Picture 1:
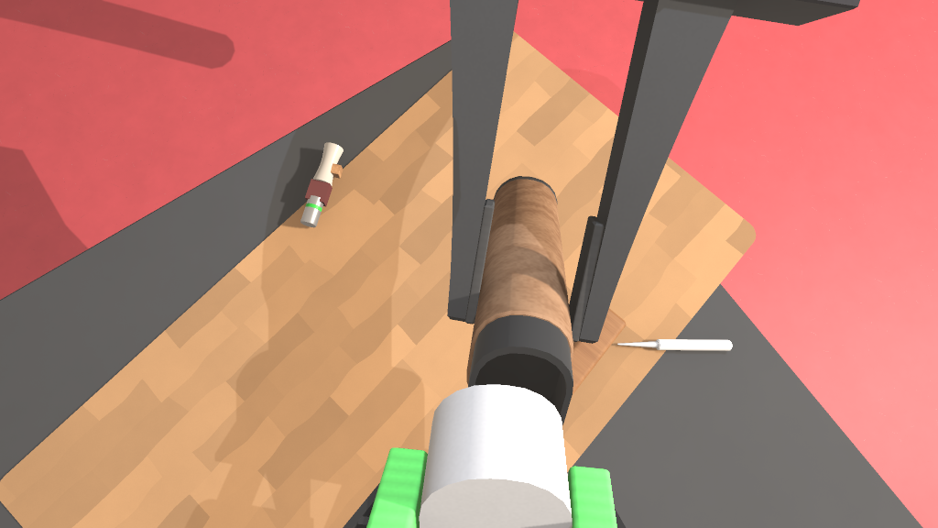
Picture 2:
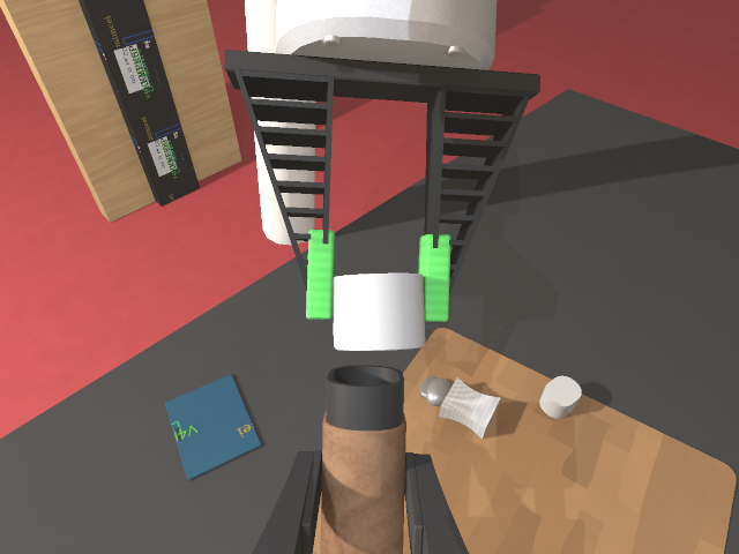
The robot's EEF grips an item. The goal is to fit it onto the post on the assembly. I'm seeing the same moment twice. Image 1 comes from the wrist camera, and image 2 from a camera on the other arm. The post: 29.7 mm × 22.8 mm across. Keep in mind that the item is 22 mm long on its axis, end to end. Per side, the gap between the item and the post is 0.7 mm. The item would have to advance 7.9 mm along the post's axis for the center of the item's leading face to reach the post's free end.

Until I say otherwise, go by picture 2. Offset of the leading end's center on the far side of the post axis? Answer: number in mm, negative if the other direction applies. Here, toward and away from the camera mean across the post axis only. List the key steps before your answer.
Picture 2: leading end at (378, 346), post at (365, 375)
Picture 1: leading end at (495, 440), post at (517, 400)
Let g be the gap along the axis, d the offset away from picture 2's camera, and s the offset to the right in picture 2
s ≈ 3.6 mm
In picture 2 it looks 8.8 mm out along the axis: 0.98 g + 0.22 d = 8.8
In picture 1 it looks 8.5 mm out along the axis: 0.66 g + 0.74 d - 0.13 s = 8.5
Solving: g = 7.8 mm, d = 5.1 mm
=> 5.1

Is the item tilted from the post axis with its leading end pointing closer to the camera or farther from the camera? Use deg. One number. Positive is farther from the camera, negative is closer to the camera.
-5

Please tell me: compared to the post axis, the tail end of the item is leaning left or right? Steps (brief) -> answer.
Leading end at (378, 346)
20 mm back along its center line: (376, 282)
If it were straight, that would be at (379, 282)
The difference has a component of 3.6 px left
At about 3.19 px/mm, that's 3.6 / 3.19 = 1.1 mm
Its tail end leans asin(1.1 / 20) = 3° that way, so its leading end points right
=> Left

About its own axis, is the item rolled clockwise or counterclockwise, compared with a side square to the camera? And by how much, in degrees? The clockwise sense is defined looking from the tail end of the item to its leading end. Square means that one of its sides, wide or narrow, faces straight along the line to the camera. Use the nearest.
7° counterclockwise

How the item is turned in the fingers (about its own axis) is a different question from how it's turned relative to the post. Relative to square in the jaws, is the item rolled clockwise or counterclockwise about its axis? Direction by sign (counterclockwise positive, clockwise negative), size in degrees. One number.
0

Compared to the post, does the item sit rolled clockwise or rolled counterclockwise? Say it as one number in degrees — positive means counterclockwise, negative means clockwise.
6

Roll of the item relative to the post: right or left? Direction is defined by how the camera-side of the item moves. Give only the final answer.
Right

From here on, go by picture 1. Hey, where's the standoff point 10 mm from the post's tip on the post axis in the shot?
(516, 433)

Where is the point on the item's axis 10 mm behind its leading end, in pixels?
(495, 480)

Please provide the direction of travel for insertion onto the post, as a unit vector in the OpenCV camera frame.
[0.10, -0.47, 0.88]

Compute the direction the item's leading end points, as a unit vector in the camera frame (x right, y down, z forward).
[0.06, -0.56, 0.83]

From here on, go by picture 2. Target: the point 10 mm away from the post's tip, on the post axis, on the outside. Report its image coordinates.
(366, 342)

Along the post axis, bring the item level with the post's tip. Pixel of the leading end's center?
(377, 371)

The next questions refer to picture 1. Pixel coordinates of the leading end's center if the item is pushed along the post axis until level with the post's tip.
(497, 414)
